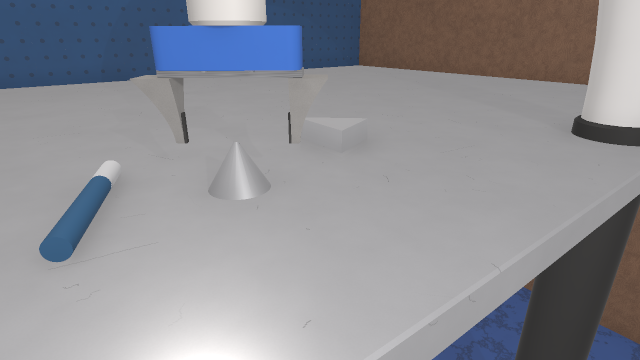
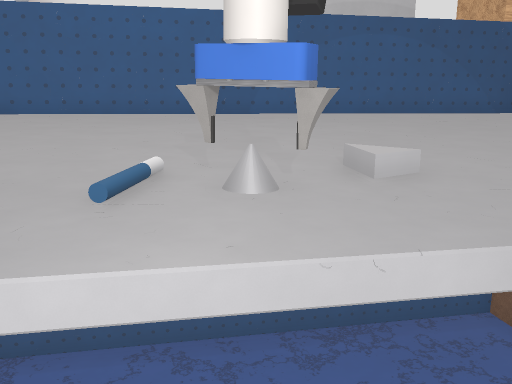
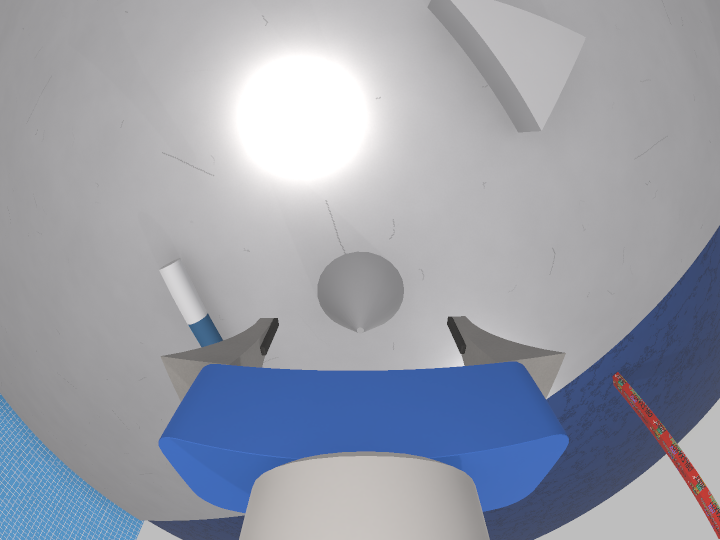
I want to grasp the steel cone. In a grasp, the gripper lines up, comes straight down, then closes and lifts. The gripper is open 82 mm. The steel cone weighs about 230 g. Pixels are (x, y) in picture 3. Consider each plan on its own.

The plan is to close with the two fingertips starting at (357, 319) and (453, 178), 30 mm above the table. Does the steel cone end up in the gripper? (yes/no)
no

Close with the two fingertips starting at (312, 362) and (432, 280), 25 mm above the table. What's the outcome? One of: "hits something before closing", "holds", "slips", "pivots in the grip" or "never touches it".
slips

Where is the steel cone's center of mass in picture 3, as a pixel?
(360, 301)
